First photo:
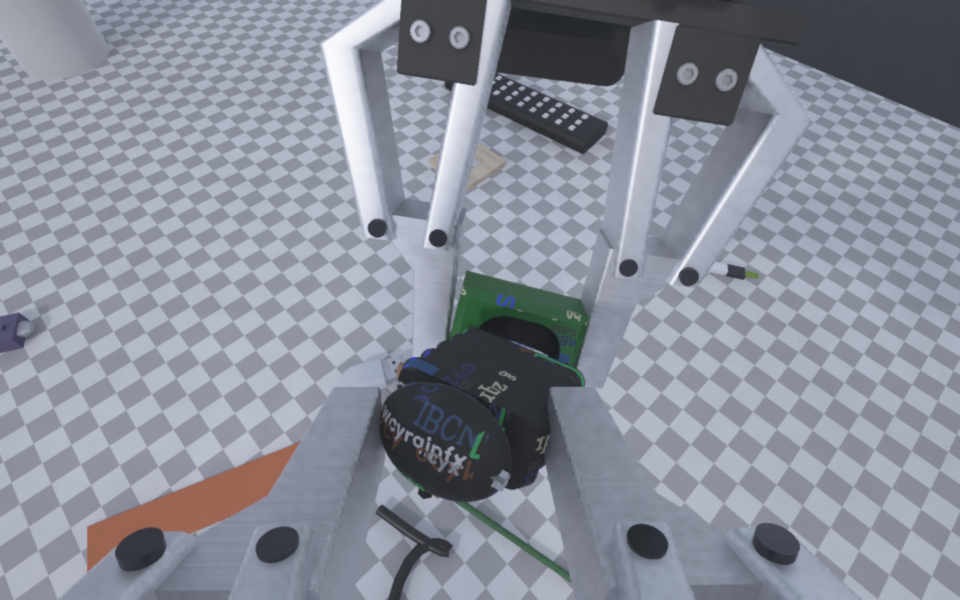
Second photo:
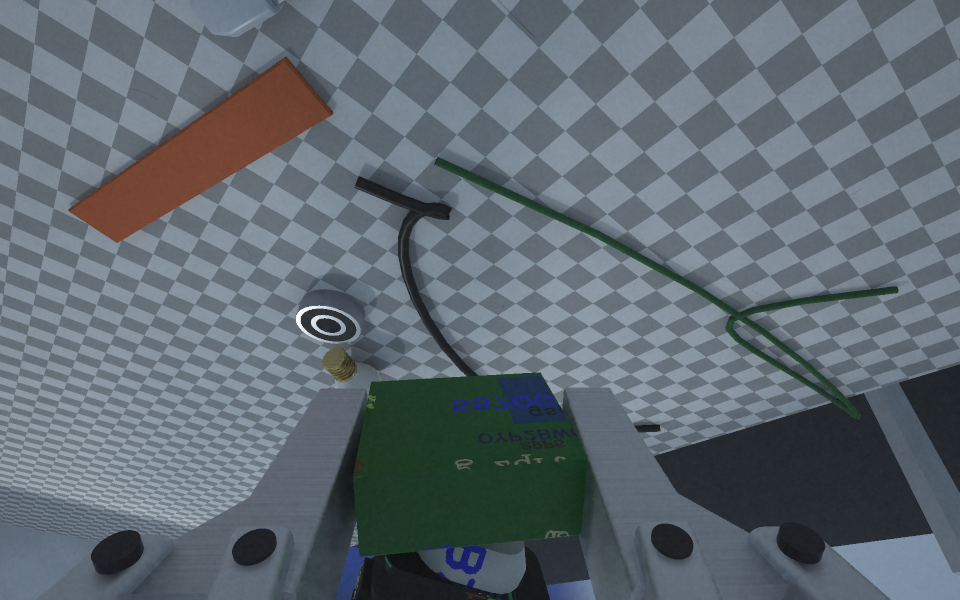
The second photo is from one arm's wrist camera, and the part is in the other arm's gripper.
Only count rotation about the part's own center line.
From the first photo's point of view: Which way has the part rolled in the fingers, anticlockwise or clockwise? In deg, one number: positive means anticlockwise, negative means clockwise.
-14
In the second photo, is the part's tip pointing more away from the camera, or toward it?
toward
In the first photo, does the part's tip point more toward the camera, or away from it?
away
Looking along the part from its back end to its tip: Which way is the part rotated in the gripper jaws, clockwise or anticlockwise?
clockwise
